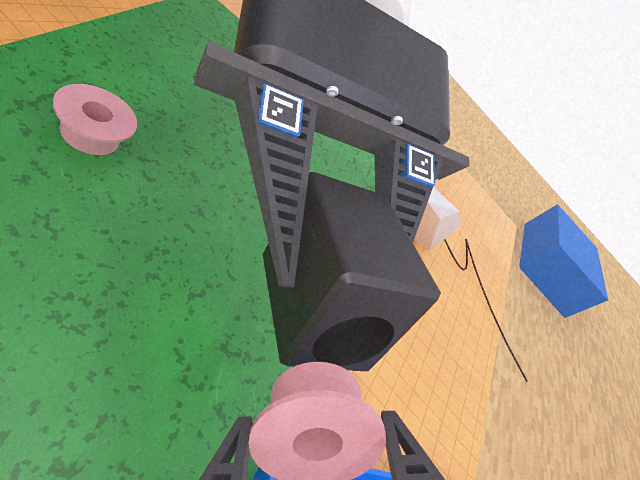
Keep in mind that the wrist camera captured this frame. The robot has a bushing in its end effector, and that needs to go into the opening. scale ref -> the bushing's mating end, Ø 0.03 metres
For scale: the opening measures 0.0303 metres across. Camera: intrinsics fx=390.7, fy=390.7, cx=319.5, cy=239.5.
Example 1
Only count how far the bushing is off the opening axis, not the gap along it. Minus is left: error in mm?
-17 mm
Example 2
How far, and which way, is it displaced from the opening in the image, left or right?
17 mm left
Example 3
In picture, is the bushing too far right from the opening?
No
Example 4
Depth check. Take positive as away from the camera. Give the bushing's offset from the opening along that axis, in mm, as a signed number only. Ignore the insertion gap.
+3
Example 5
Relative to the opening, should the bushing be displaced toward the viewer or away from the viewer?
Toward the viewer
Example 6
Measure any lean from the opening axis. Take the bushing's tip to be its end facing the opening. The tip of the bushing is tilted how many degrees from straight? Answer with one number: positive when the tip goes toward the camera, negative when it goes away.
-18°
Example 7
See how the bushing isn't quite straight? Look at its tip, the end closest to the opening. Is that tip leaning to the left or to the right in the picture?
Right
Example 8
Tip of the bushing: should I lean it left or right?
Left.
